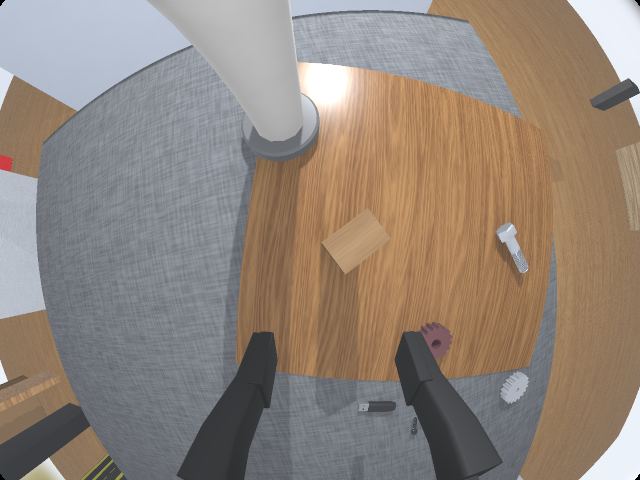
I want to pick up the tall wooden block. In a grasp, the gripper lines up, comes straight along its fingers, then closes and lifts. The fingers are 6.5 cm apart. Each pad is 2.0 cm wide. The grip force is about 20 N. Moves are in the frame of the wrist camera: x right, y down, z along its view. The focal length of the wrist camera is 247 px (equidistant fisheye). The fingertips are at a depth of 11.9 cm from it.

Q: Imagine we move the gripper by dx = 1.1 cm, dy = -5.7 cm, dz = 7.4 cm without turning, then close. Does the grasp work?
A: Yes.

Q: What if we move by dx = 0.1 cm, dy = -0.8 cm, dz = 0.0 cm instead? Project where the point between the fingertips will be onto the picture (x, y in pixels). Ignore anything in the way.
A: (340, 334)

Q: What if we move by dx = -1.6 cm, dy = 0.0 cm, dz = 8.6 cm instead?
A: (312, 306)

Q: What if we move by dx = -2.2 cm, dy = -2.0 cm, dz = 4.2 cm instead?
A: (300, 294)

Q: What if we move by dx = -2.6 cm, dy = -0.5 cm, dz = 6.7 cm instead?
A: (298, 306)
